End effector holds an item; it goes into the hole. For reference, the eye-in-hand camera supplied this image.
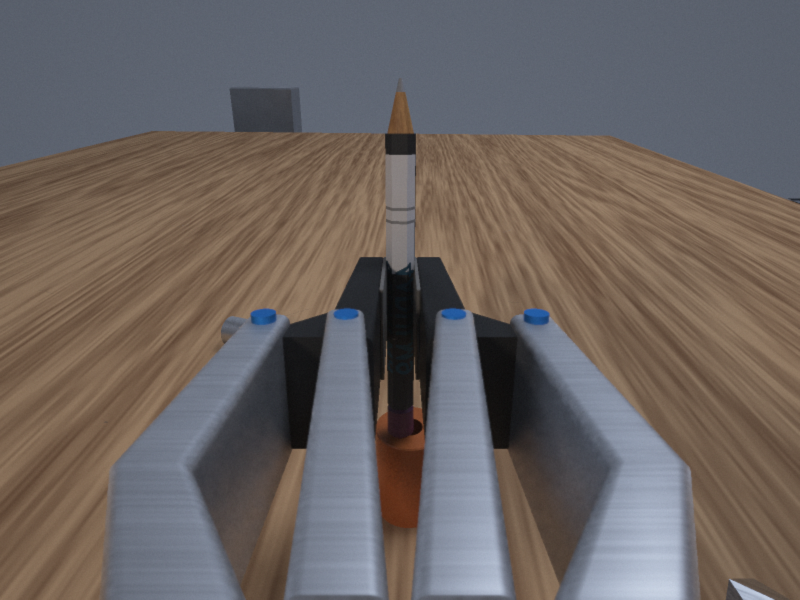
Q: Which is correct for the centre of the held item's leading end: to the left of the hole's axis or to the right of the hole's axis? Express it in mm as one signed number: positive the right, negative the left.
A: -2.7

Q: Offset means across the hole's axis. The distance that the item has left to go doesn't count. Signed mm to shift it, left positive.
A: -2.7 mm

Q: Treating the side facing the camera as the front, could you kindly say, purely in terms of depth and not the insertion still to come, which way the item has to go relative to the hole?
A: Toward the back

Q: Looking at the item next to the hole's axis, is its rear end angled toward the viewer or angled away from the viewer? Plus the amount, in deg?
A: away, 5.8°

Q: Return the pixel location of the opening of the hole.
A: [409, 426]

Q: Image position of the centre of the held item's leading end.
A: [400, 432]

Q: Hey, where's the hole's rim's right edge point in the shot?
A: [422, 426]

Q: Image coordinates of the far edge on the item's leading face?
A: [400, 427]

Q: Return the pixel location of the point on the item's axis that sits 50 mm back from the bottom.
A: [400, 279]

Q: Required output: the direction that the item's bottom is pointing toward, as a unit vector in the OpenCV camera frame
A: [0.00, 0.95, 0.32]

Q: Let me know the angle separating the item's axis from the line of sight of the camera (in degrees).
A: 56.5°

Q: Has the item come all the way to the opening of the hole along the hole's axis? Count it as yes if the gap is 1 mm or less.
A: yes

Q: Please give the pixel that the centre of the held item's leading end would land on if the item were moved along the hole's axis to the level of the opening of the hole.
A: [400, 433]

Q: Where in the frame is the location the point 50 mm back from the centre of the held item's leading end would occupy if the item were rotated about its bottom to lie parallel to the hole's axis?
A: [401, 285]
